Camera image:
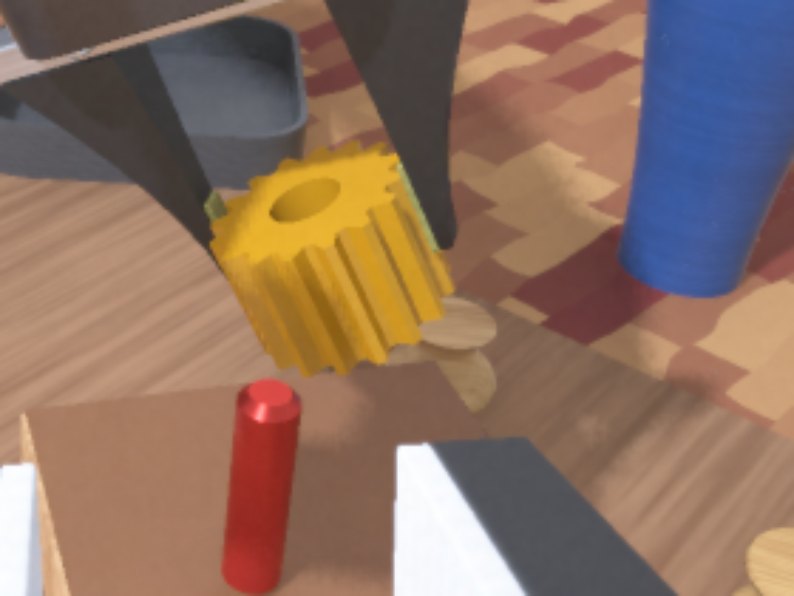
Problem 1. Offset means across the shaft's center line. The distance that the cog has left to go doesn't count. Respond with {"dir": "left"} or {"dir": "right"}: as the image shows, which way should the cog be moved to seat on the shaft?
{"dir": "left"}
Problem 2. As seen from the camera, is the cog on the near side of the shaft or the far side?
near
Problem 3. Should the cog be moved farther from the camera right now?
Yes
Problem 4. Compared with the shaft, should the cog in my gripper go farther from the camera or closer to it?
It should go farther from the camera.
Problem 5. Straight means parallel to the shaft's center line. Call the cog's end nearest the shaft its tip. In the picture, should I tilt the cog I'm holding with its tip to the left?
Yes
